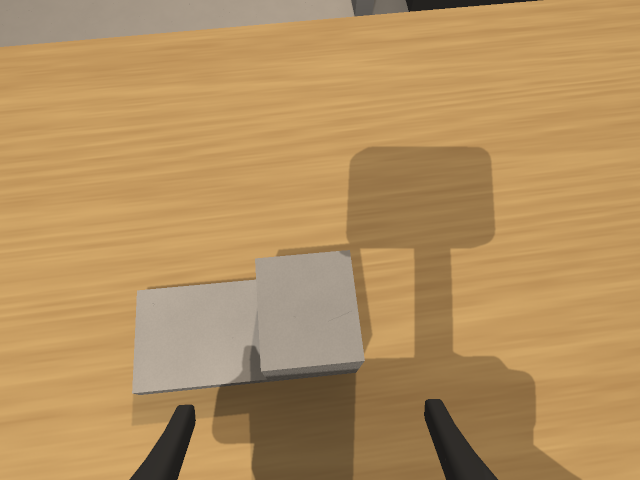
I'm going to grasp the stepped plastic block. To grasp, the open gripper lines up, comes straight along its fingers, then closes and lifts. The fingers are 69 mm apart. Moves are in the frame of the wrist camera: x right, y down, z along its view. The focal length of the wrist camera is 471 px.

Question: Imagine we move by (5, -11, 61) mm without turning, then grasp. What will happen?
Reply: It's held firmly, and lifts cleanly.

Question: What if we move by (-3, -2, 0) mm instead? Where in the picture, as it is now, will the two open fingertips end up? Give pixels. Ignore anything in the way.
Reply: (185, 408) and (414, 402)

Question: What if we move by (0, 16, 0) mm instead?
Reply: (195, 468) and (424, 462)
